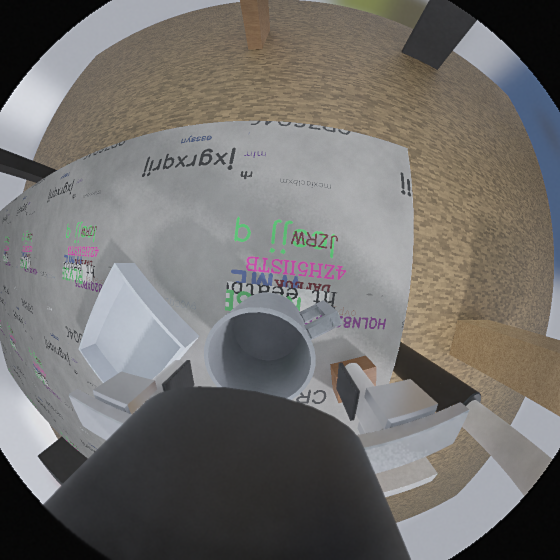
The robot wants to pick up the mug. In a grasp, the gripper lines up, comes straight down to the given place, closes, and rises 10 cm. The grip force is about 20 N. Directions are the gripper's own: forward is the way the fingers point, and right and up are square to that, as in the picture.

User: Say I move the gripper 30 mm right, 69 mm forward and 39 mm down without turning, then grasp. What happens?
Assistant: It's held firmly, and lifts cleanly.

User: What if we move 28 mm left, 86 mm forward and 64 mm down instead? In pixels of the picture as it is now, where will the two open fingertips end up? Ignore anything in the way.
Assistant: [210, 385] and [280, 389]

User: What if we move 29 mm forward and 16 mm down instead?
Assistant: [214, 373] and [324, 375]

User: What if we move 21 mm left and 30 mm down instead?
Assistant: [170, 411] and [291, 424]

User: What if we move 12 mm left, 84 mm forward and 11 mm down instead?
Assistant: [219, 338] and [298, 339]
